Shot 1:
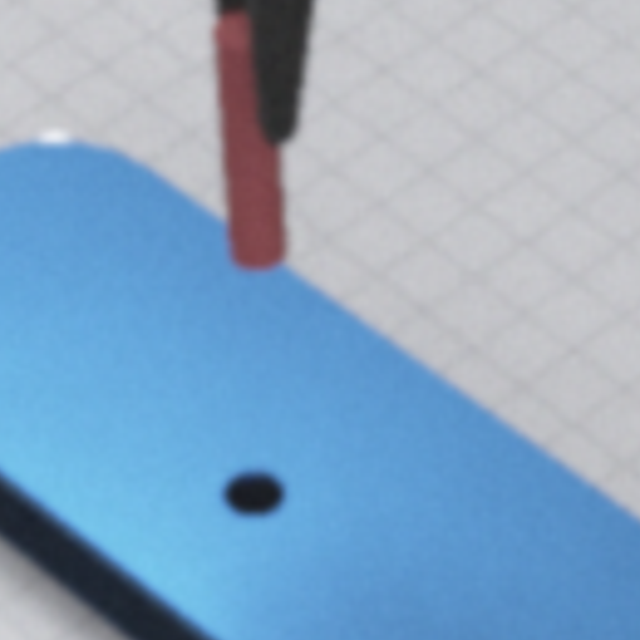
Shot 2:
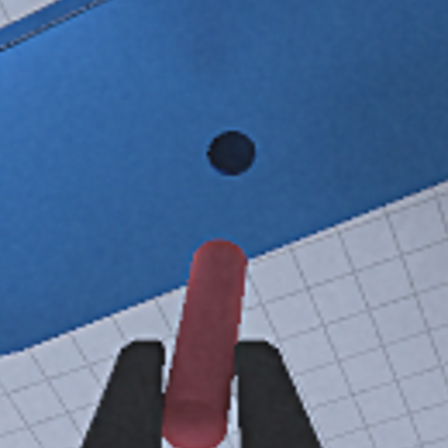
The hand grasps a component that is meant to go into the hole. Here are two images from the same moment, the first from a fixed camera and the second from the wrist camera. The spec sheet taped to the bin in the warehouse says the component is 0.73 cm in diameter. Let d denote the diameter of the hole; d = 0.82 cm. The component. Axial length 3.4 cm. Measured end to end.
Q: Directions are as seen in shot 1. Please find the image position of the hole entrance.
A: (254, 493)

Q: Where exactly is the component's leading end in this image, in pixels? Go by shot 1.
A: (258, 252)

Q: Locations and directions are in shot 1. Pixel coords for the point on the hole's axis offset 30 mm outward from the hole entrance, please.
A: (248, 332)

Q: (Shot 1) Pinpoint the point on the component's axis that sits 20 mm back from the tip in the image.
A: (249, 123)

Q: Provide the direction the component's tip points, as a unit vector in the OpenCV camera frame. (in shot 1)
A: [0.06, 0.76, 0.65]

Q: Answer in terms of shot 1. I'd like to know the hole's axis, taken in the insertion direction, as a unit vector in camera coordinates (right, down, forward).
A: [0.03, 0.69, 0.73]

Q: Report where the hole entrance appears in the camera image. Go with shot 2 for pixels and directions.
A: (231, 153)

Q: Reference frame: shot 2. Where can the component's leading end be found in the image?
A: (219, 263)

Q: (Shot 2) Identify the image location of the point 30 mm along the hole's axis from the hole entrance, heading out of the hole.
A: (239, 242)

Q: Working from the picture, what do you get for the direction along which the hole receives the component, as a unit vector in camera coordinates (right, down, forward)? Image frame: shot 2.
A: [0.00, -0.55, 0.84]

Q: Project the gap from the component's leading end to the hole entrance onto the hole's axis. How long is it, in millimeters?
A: 40 mm

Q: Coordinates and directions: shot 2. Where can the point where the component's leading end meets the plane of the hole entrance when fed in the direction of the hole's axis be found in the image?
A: (213, 139)

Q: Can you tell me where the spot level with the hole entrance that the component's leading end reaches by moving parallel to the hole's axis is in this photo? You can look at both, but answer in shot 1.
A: (265, 471)

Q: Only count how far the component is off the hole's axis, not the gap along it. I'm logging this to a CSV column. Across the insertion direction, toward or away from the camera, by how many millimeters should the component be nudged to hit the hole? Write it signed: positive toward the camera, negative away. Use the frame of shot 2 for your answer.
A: -3

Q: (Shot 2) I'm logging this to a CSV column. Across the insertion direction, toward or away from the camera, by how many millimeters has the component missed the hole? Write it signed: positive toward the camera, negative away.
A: 3
